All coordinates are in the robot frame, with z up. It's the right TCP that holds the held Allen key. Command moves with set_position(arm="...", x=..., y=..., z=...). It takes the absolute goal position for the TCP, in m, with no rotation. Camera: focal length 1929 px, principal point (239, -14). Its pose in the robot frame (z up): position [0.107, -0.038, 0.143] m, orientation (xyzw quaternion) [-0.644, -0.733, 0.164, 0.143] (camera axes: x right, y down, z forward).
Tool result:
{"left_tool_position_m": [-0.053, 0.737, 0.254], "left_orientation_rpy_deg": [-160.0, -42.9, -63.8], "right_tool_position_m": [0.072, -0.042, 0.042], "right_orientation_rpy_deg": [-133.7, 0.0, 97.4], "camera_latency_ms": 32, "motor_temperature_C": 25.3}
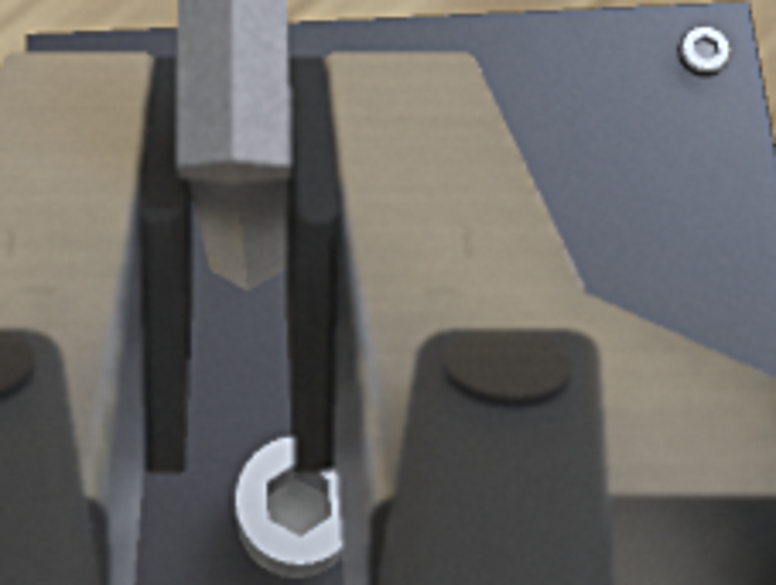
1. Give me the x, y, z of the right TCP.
[0.072, -0.042, 0.042]

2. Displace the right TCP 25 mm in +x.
set_position(arm="right", x=0.097, y=-0.042, z=0.042)
